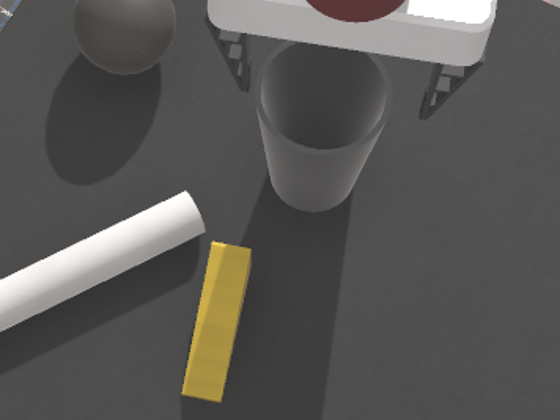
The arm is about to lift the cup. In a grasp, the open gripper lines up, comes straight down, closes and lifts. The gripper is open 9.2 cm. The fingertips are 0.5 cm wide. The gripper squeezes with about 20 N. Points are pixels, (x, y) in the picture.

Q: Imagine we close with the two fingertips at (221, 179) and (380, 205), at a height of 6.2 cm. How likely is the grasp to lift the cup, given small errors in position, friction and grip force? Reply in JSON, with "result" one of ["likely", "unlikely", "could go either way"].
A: {"result": "unlikely"}
